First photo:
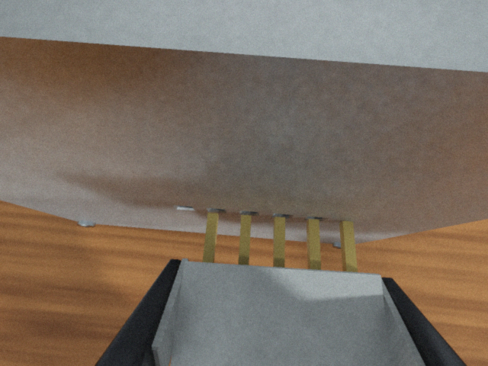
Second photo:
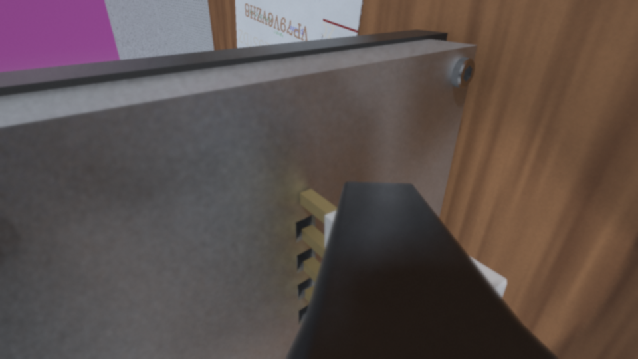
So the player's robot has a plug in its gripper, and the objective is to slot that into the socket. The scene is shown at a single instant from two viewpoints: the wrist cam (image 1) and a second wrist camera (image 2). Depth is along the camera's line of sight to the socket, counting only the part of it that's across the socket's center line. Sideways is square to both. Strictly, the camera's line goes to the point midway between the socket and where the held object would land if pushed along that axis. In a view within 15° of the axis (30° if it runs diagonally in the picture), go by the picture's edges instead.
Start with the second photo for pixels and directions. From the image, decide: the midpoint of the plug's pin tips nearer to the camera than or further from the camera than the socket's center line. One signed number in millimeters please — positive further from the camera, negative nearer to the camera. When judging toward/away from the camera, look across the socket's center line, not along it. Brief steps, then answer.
The second photo: leading end at (308, 263), socket at (306, 287)
The first photo: leading end at (279, 218), socket at (249, 213)
Let g be the gap along the axis, d the offset away from the second photo's camera, and s the offset downward in the second photo
s ≈ -3.9 mm
In the second photo it looks -2.9 mm out along the axis: 0.84 g + 0.54 d + 0.02 s = -2.9
In the first photo it looks 7.3 mm across the axis (right is positive): -0.87 d - 0.5 s = 7.3
Solving: g = 0.6 mm, d = -6.1 mm
Answer: -6.1

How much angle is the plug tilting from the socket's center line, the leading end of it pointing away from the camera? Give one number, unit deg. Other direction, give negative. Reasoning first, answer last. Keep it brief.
If it were straight, the plug would be seen about 55° from end-on
It's seen about 51° from end-on
Its rear end leans 55 - 51 = 4° nearer to the camera, so its leading end points further from the camera
Answer: 4

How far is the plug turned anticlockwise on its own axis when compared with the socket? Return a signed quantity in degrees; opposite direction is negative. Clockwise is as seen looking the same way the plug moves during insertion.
1

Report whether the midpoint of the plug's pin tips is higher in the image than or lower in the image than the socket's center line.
higher
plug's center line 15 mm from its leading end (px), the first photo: (278, 284)
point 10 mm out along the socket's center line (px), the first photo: (246, 255)
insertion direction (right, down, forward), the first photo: [0.08, -0.95, 0.29]
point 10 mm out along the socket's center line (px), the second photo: (337, 318)
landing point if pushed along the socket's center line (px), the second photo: (306, 261)
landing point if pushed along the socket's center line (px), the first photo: (279, 216)
